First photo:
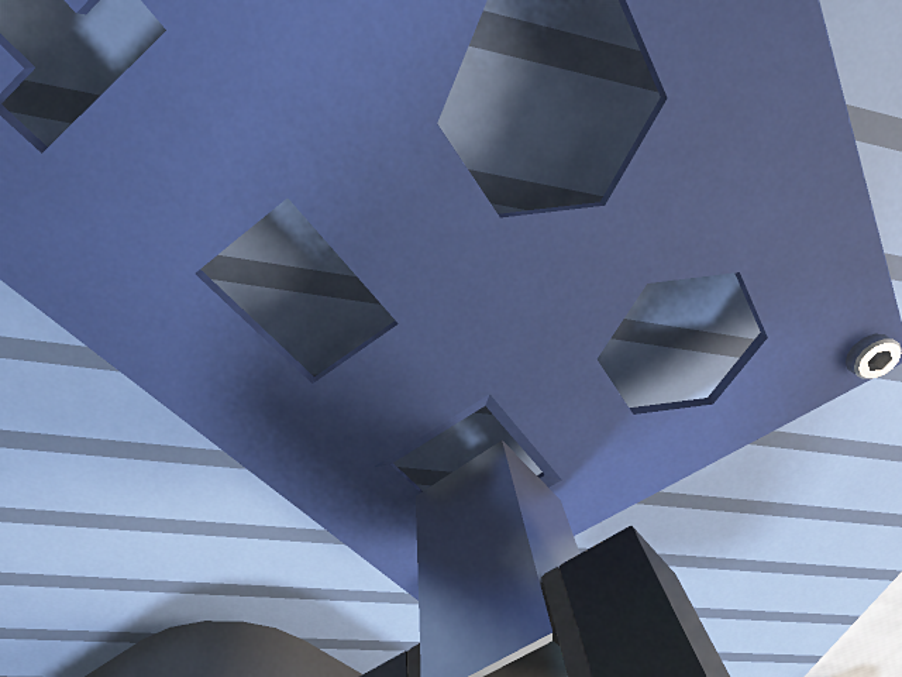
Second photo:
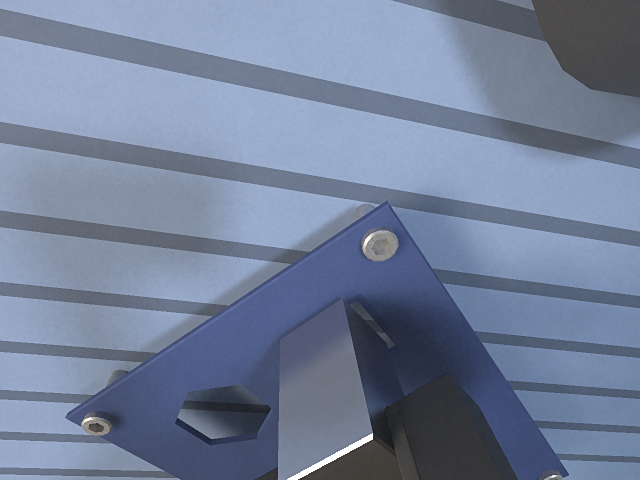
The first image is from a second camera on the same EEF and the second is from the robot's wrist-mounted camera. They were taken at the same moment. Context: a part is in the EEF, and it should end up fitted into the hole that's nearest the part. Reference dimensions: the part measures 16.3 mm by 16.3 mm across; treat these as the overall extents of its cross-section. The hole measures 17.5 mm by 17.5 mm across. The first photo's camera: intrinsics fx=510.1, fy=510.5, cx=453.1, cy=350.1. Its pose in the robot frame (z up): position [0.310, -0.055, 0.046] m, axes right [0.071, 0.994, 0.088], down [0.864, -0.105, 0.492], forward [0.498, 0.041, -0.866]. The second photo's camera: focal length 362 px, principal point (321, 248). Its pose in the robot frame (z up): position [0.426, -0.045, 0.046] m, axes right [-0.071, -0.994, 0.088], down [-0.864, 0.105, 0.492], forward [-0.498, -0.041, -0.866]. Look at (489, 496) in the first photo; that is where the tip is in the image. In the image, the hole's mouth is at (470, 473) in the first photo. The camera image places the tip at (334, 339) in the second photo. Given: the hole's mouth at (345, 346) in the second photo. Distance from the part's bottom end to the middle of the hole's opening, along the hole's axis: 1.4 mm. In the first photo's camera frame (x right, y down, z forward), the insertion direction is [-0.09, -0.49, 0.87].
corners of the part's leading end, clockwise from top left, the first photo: (419, 494), (500, 441), (556, 497), (478, 544)
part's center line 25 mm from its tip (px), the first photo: (521, 658)
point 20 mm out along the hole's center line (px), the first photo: (489, 590)
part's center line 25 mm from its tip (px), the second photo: (353, 454)
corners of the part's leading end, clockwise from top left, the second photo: (283, 338), (341, 299), (383, 341), (327, 375)
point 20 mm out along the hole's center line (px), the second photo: (362, 429)
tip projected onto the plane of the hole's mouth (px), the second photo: (333, 335)
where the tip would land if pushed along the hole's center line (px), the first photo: (487, 489)
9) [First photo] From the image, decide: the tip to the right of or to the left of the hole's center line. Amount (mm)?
right, 2 mm
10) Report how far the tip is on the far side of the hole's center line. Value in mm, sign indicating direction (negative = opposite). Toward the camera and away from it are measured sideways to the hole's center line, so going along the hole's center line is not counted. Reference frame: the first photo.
4
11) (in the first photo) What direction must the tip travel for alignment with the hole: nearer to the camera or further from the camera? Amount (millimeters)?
nearer, 4 mm
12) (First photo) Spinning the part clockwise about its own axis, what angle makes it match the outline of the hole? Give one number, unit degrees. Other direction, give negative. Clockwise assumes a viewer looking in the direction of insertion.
3
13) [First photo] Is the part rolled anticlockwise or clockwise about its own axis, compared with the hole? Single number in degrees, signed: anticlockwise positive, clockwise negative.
3
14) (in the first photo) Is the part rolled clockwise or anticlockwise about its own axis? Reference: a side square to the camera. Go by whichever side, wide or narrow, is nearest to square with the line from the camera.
anticlockwise
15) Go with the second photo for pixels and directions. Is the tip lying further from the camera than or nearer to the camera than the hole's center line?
nearer
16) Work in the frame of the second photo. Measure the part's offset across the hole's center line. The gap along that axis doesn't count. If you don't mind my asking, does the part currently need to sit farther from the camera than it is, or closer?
farther
